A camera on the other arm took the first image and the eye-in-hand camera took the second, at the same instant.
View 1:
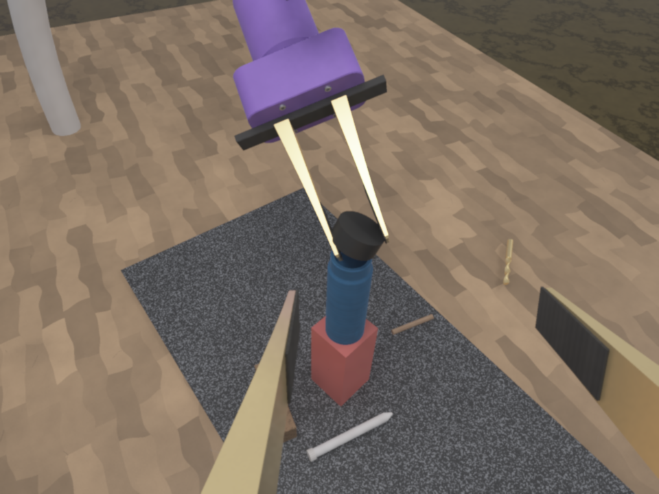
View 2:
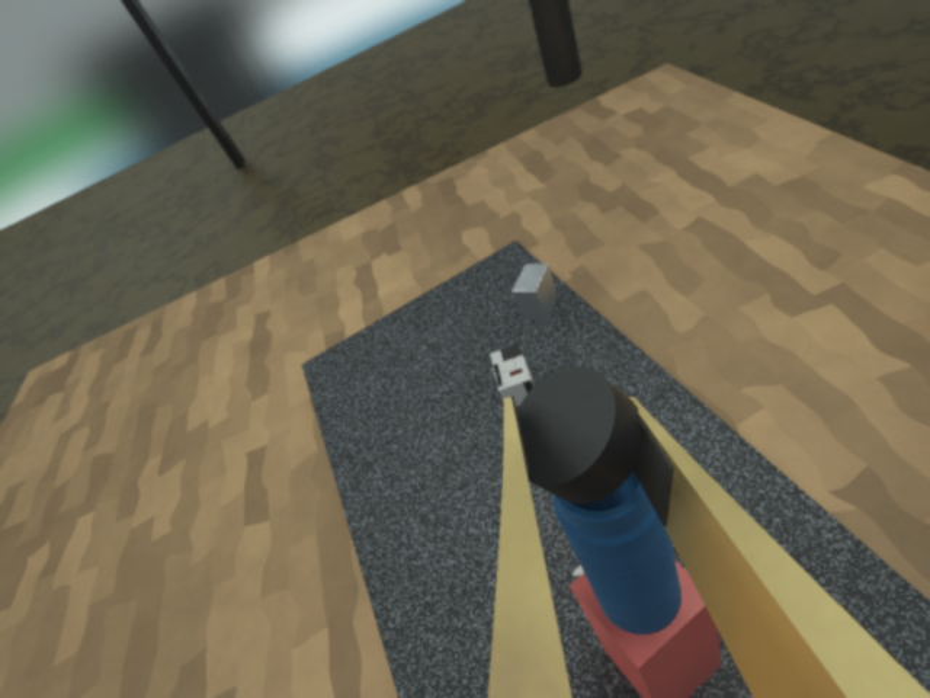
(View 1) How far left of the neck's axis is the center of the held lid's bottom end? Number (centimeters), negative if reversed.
0.0

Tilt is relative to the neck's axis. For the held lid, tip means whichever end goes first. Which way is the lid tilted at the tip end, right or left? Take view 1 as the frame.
Left

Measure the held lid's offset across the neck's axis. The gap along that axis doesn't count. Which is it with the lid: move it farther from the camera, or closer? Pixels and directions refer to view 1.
Move it farther from the camera, 1 mm.

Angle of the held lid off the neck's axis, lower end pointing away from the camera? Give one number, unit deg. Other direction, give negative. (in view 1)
-11.2
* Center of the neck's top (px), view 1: [351, 255]
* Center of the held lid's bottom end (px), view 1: [352, 243]
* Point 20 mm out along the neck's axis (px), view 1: [353, 235]
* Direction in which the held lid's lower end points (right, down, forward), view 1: [-0.41, 0.72, 0.56]
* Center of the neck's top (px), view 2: [597, 473]
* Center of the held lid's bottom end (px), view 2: [588, 443]
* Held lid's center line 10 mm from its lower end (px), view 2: [567, 429]
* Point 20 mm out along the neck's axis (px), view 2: [584, 435]
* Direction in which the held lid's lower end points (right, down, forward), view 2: [0.69, 0.48, 0.55]
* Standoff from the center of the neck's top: 1.4 cm
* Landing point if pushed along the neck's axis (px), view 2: [597, 469]
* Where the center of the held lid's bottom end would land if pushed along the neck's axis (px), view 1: [351, 256]
